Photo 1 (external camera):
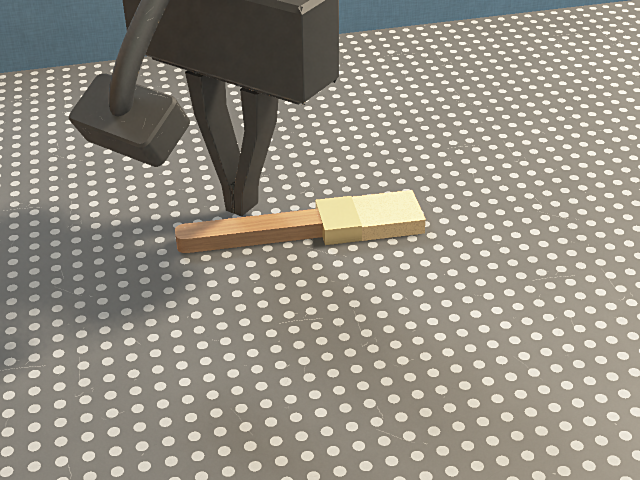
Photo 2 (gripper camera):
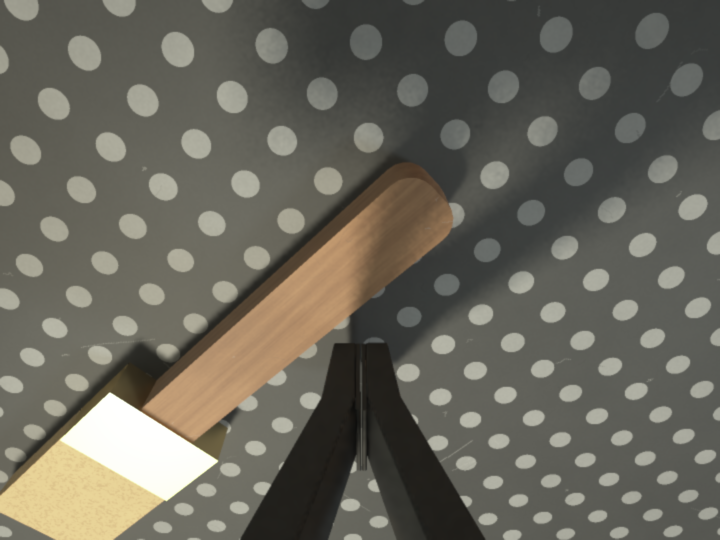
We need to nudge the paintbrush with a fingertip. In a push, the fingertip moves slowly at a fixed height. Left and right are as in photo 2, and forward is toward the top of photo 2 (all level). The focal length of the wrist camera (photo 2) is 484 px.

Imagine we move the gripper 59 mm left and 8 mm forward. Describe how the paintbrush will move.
It slides, and turns counterclockwise by about 30° (seen from above).

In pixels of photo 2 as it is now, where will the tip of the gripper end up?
(139, 349)

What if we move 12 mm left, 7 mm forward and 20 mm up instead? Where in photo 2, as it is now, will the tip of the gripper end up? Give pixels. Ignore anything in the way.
(309, 405)

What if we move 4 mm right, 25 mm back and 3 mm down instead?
(373, 431)

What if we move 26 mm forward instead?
(361, 289)

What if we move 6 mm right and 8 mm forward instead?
(382, 348)

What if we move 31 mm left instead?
(247, 372)

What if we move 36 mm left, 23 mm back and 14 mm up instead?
(228, 472)
